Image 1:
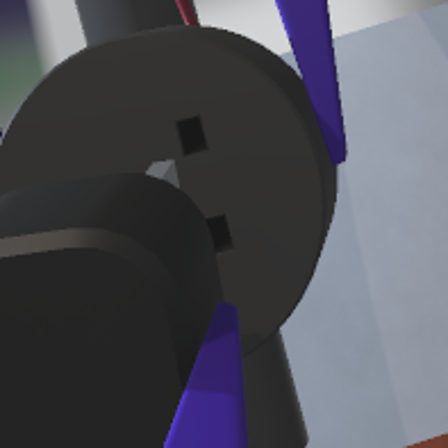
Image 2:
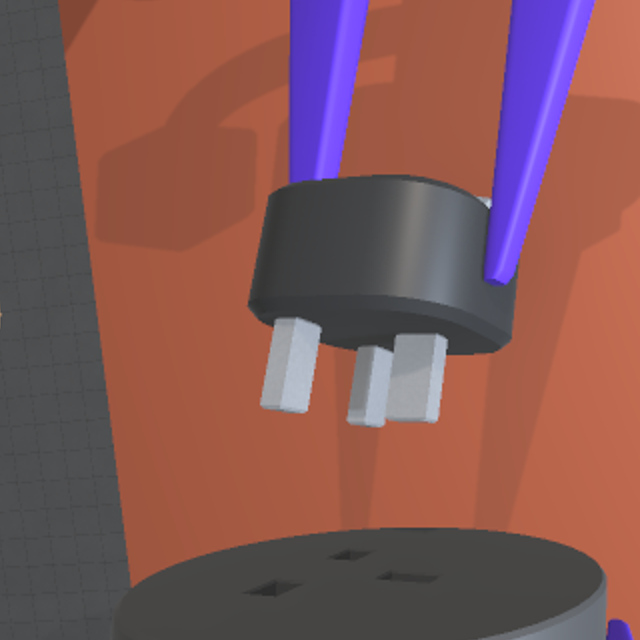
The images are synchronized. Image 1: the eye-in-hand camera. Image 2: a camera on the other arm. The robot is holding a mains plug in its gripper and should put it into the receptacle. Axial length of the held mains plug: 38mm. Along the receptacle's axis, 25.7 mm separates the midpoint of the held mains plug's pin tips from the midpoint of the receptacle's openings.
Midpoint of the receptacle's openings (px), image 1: (163, 196)
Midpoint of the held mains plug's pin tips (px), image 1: (128, 239)
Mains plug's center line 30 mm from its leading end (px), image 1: (65, 336)
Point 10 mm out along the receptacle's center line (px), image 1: (148, 210)
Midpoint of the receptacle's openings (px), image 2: (368, 573)
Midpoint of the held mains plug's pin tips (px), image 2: (373, 420)
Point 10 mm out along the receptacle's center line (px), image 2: (372, 513)
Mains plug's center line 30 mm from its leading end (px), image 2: (396, 258)
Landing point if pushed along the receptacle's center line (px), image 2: (364, 570)
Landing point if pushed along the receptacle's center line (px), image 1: (171, 201)
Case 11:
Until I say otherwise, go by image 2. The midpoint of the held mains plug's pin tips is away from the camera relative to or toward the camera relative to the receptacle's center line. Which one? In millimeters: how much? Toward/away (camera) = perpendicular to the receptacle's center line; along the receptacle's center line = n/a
Away, 2 mm
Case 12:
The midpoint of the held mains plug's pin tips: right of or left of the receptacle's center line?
Left
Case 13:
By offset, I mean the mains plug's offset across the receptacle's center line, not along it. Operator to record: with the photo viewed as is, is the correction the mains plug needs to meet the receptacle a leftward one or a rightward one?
Rightward
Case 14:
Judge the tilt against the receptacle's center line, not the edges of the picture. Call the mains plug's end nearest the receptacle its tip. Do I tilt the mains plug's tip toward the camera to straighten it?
No.
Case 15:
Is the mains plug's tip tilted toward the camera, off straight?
Yes.
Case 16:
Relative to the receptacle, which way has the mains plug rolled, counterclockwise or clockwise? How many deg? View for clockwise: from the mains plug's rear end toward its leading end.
Clockwise, 7 degrees
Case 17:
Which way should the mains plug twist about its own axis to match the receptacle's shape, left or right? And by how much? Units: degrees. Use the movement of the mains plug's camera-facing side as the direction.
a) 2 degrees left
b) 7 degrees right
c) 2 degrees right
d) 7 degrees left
b
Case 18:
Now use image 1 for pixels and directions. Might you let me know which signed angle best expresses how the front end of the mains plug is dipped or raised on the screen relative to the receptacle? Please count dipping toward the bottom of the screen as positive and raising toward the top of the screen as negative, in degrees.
-9°
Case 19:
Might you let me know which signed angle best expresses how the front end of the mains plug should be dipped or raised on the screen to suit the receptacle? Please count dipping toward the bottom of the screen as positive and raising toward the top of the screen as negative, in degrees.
+9°
